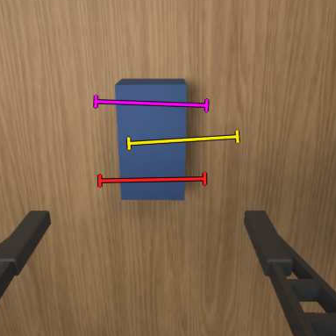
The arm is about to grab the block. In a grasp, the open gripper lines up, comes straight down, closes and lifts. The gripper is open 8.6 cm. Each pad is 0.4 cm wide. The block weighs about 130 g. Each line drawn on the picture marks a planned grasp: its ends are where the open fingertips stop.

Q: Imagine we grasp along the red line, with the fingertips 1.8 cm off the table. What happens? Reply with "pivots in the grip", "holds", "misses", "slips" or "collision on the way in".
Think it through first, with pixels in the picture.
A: Open fingertips: (99, 180) and (204, 178)
Way in: clear.
The fingers overlap it by 1.4 cm from their tips.
Width at the pads: 4.9 cm
Once gripped, the pads press on it head-on.
Weight: about 130 g
Center of mass: (152, 138), 3.5 cm horizontally from the middle of where it's gripped
The pads can hold that.
Answer: holds
